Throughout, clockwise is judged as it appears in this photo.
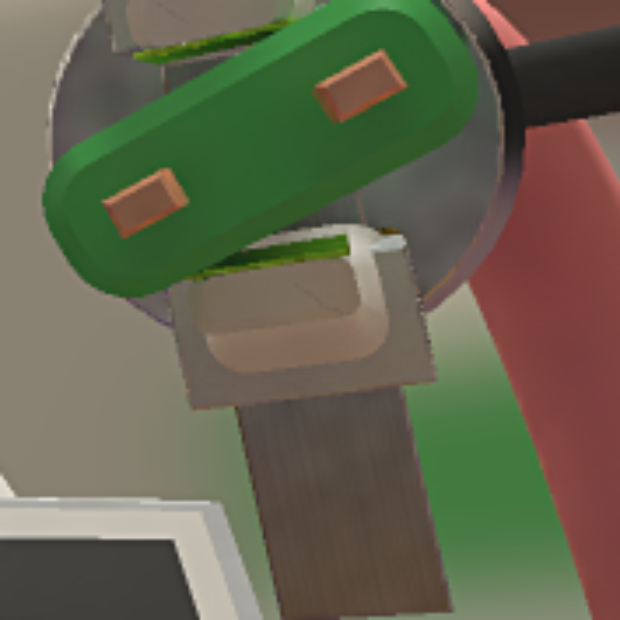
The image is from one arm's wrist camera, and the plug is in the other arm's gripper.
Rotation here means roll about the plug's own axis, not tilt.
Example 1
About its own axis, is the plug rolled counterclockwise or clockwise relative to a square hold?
counterclockwise
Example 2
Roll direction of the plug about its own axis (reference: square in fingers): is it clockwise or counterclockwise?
counterclockwise
